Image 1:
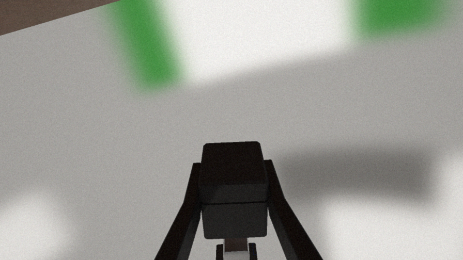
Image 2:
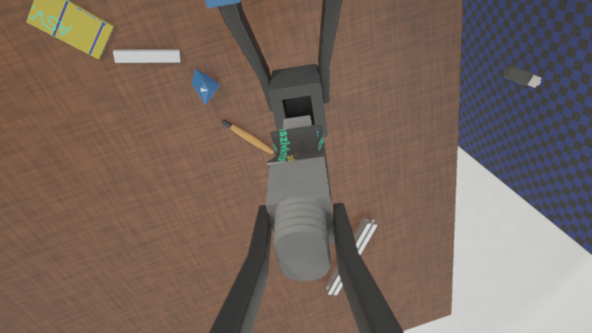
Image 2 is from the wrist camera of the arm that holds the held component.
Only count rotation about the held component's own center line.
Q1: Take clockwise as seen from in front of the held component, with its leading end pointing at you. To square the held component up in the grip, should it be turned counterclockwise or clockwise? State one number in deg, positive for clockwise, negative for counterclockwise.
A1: -7.5
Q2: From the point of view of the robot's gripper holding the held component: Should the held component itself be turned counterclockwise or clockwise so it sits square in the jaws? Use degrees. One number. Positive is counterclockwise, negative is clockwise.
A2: -7.5
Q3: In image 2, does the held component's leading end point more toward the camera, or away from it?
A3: away
